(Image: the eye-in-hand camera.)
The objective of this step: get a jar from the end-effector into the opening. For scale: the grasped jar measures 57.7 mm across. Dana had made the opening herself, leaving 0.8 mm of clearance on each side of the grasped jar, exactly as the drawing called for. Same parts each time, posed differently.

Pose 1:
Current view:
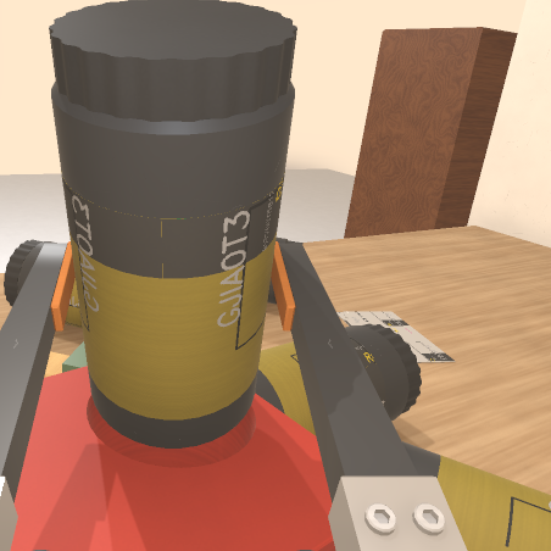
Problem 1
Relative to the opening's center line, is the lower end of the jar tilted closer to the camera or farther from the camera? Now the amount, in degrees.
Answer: farther, 17°
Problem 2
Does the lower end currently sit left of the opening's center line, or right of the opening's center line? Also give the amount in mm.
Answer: left, 0.4 mm
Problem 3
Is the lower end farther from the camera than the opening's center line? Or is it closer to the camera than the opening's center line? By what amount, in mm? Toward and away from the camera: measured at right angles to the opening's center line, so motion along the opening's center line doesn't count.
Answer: farther, 4.1 mm
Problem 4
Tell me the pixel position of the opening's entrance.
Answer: (171, 409)
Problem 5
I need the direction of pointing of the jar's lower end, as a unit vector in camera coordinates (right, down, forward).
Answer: [0.00, 0.80, 0.59]

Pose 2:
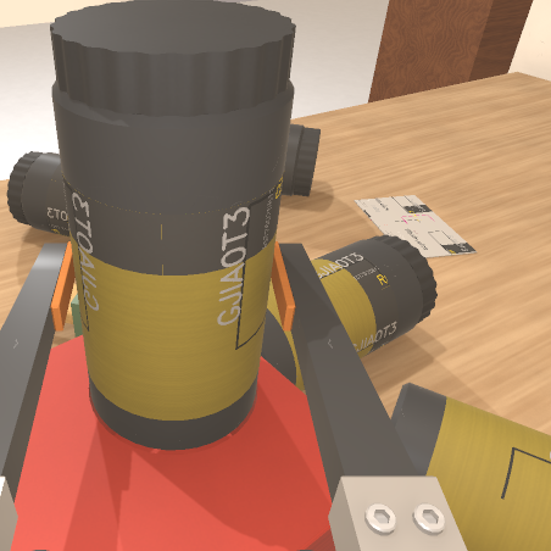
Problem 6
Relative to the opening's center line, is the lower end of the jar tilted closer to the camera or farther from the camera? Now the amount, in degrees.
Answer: 0°
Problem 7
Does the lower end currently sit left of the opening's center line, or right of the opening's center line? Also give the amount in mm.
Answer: 0.0 mm
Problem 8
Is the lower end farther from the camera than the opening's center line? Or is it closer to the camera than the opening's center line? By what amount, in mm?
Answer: closer, 0.7 mm
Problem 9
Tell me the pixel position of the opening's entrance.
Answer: (173, 381)
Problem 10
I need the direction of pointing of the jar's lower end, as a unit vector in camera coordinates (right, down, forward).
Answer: [0.00, 0.82, 0.58]

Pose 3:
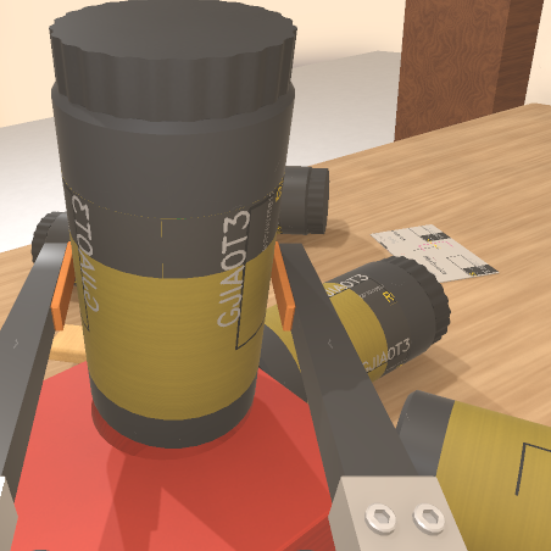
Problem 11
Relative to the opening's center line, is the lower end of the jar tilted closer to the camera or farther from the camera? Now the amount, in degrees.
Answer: farther, 9°
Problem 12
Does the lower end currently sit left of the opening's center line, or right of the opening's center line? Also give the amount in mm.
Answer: right, 1.1 mm
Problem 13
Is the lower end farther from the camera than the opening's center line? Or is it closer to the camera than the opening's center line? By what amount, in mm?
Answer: closer, 2.3 mm
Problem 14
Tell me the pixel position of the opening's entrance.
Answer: (171, 395)
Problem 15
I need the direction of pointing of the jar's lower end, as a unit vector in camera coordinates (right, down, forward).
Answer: [0.00, 0.80, 0.59]

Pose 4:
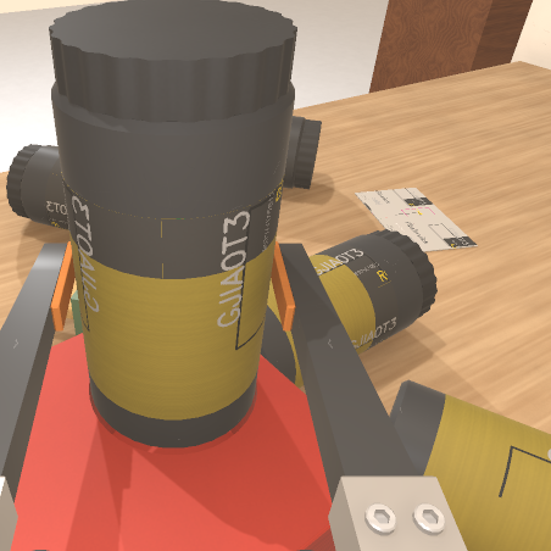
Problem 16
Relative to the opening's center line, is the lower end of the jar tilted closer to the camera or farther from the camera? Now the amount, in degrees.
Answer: 0°
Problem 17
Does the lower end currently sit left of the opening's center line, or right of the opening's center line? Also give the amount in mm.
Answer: 0.0 mm
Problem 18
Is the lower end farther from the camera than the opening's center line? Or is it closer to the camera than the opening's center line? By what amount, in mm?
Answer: farther, 0.1 mm
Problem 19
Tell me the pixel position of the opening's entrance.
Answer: (173, 381)
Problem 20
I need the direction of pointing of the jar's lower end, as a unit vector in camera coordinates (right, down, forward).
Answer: [0.00, 0.80, 0.60]

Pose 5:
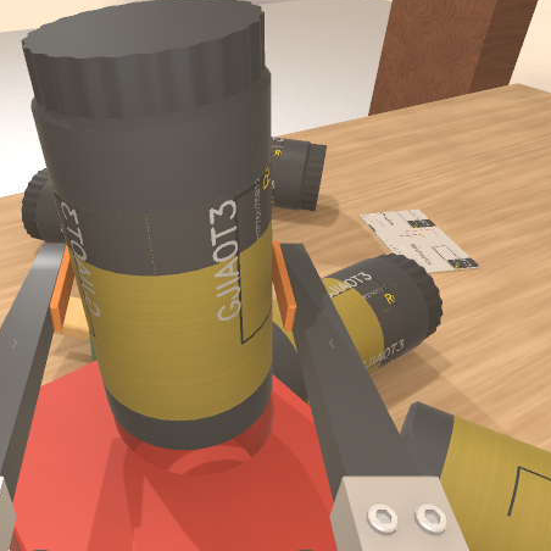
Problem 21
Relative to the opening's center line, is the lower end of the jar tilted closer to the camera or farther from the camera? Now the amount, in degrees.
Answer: 0°
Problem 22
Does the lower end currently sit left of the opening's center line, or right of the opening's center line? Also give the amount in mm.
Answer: left, 1.7 mm
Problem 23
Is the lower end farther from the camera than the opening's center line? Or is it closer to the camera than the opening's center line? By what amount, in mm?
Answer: closer, 2.8 mm
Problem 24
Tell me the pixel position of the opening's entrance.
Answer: (193, 403)
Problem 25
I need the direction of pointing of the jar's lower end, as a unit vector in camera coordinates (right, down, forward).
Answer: [0.11, 0.82, 0.57]
